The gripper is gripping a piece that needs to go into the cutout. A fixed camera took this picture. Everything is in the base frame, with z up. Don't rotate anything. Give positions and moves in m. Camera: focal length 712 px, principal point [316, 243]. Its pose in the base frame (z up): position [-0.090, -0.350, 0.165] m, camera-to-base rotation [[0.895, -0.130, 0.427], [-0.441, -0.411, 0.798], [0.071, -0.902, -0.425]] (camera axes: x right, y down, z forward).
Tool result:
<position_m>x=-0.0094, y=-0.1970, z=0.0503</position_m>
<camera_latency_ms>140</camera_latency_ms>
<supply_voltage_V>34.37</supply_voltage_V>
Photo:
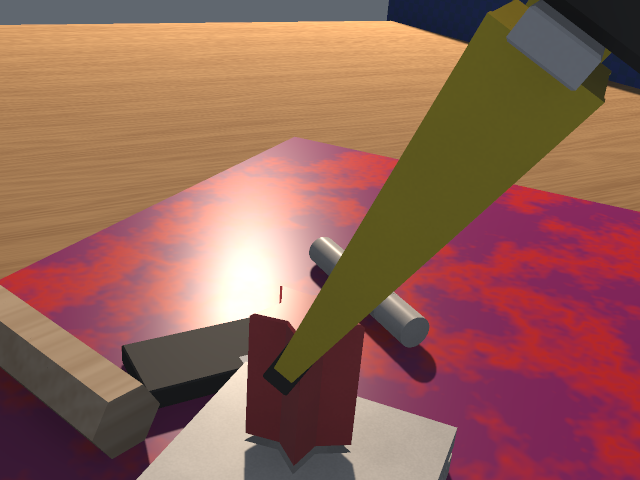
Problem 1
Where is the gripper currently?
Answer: x=-0.0094, y=-0.1970, z=0.0503
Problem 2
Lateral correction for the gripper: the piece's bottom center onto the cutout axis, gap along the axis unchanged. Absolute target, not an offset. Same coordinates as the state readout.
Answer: x=-0.0095, y=-0.1970, z=0.0503
